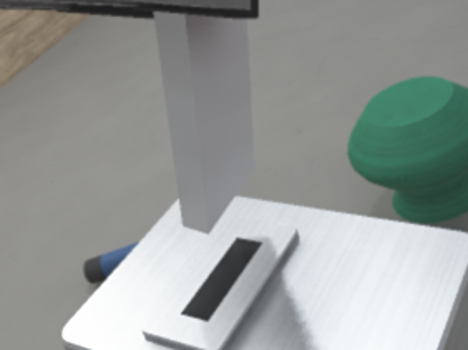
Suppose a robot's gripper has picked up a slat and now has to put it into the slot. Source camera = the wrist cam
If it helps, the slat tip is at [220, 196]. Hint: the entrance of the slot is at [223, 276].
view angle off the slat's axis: 47°
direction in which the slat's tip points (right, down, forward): [0.00, 0.84, 0.54]
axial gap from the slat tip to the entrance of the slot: 13.7 mm
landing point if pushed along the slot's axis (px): [235, 241]
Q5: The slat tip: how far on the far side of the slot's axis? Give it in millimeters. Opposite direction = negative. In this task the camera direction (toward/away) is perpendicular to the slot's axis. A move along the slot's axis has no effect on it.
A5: +9.8
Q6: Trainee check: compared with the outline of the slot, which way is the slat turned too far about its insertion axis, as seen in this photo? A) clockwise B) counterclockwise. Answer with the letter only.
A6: B
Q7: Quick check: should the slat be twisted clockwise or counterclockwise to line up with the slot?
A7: clockwise
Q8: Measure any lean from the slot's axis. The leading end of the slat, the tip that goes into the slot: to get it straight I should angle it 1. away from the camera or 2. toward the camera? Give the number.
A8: 2
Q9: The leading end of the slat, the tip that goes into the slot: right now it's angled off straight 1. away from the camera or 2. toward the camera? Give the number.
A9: 1
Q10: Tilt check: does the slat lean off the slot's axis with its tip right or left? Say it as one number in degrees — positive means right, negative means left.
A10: -10
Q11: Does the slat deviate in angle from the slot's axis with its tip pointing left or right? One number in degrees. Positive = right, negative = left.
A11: -10
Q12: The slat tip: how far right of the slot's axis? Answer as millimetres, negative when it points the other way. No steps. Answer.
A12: +5.4
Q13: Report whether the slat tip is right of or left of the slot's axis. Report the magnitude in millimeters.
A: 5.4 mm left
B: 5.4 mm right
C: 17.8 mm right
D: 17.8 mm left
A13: B
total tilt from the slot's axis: 13°
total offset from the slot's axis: 11.1 mm
